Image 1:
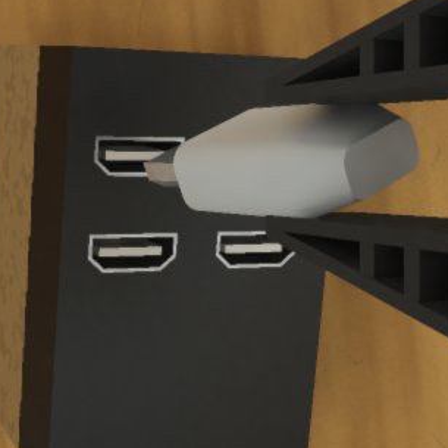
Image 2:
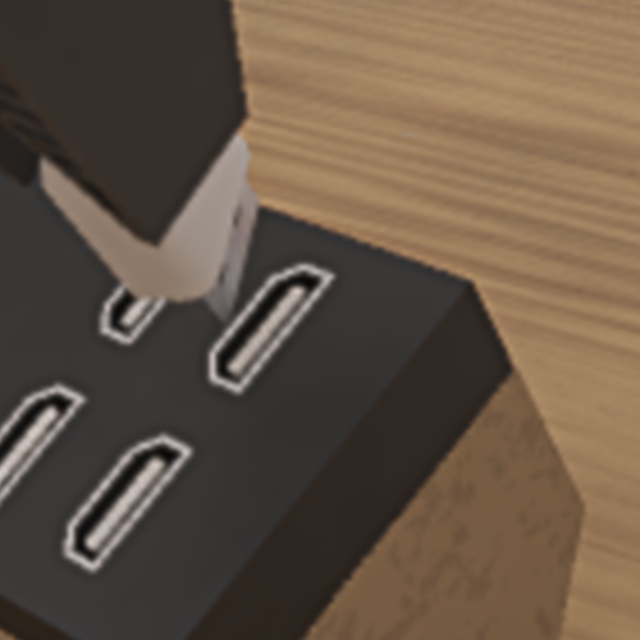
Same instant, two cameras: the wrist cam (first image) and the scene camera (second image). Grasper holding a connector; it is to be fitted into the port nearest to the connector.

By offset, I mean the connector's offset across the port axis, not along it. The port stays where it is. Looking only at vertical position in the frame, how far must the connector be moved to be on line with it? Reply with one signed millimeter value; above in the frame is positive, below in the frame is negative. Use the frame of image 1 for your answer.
-1.4 mm

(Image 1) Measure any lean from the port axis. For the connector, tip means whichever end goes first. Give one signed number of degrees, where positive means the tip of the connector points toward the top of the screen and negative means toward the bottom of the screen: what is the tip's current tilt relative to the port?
-9

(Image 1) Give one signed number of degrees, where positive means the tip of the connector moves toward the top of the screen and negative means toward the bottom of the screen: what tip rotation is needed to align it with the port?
9

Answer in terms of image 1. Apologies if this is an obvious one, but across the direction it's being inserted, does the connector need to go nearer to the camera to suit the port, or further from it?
nearer

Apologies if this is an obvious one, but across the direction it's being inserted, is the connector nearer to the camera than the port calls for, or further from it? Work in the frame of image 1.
further

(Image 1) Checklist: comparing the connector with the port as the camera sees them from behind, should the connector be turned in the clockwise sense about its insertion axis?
Yes

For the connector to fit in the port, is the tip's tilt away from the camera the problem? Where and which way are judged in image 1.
No

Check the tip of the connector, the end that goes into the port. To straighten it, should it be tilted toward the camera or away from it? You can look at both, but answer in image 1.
Away from it

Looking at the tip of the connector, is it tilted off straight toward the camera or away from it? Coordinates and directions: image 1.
Toward
